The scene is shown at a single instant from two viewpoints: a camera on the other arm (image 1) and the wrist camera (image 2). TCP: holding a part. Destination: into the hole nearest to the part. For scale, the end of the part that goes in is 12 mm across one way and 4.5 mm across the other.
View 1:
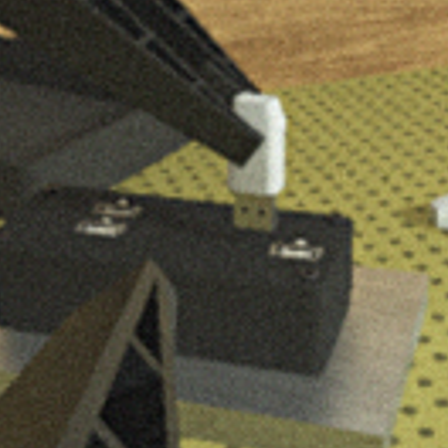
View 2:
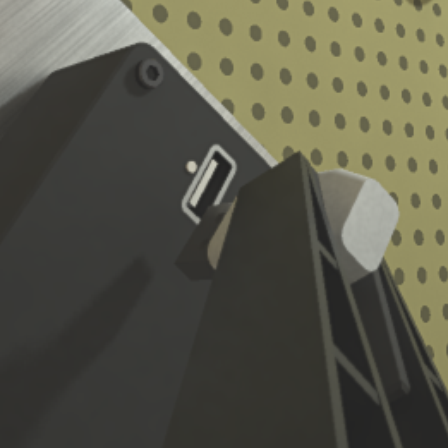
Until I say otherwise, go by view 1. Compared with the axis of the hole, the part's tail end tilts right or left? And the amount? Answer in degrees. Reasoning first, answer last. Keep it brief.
Tip at (254, 226)
30 mm back along its center line: (256, 129)
If it were straight, that would be at (253, 131)
The difference has a component of 2.5 px right
At about 3.52 px/mm, that's 2.5 / 3.52 = 0.7 mm
Its tail end leans asin(0.7 / 30) = 1° that way, so its tip points left
So: 1 deg right
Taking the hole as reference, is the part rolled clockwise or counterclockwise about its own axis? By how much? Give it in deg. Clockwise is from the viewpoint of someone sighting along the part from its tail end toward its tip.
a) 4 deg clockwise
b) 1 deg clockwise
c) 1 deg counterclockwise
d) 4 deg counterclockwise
a
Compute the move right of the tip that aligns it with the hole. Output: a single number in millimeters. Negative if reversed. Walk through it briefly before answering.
Tip at (254, 226), hole at (295, 251)
Gap along the axis ≈ 6.5 mm
Pushed straight in, it lands at (255, 245)
Its miss has a component of 40.5 px left
Scale that way ≈ 3.37 px/mm
Offset = 40.5 / 3.37 = 12.0 mm
So: +12.0
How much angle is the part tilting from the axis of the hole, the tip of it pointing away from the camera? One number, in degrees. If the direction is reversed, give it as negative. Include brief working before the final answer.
If it were straight, the part would be seen about 63° from end-on
It's seen about 68° from end-on
Its tail end leans 68 - 63 = 5° farther from the camera, so its tip points closer to the camera
So: -5
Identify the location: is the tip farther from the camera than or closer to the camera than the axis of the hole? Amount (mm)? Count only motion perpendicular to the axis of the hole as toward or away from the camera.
3.7 mm farther
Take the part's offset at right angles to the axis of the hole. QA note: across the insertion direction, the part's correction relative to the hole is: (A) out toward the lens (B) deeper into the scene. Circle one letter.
A
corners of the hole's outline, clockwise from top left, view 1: (277, 244), (318, 249), (314, 257), (272, 252)
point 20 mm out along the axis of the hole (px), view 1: (296, 189)
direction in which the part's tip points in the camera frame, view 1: [0.01, 0.92, 0.38]
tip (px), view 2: (200, 242)
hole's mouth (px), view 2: (209, 185)
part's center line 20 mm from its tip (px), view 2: (277, 234)
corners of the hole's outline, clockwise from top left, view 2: (215, 148), (233, 166), (203, 223), (184, 205)
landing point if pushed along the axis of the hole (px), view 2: (176, 242)
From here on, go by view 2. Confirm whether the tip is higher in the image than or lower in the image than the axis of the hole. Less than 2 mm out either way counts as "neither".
lower
